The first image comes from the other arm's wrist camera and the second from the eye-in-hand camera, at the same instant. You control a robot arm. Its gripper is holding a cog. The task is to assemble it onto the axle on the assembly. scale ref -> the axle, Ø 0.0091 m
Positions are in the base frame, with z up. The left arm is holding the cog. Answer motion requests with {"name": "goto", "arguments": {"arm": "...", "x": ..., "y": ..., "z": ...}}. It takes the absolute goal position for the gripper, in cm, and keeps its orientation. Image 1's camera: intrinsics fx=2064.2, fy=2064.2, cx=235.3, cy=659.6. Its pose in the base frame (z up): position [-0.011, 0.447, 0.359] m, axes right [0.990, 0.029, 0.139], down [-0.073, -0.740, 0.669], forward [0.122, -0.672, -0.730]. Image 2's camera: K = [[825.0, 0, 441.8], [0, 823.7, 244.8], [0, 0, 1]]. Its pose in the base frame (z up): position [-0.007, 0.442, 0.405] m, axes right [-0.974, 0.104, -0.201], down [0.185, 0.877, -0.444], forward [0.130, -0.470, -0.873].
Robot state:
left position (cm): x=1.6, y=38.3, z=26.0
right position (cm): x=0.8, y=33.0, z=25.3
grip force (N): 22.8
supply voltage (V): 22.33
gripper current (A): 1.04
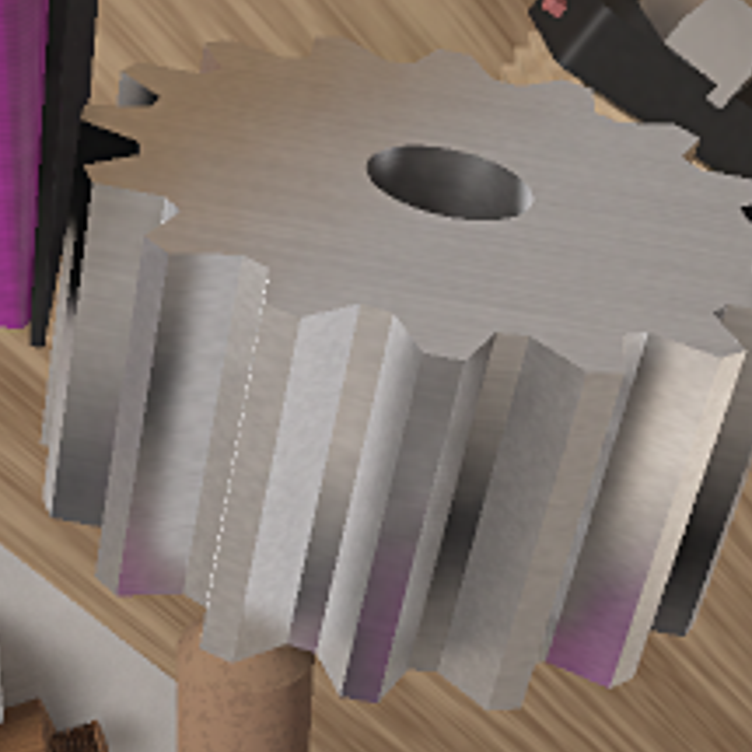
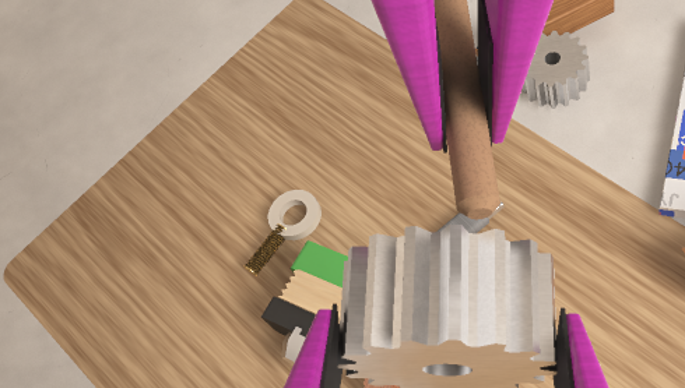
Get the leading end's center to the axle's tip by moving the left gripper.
{"name": "goto", "arguments": {"arm": "left", "x": 0.9, "y": 37.1, "z": 25.8}}

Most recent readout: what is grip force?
22.8 N

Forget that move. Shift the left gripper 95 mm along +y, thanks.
{"name": "goto", "arguments": {"arm": "left", "x": 1.6, "y": 47.8, "z": 26.0}}
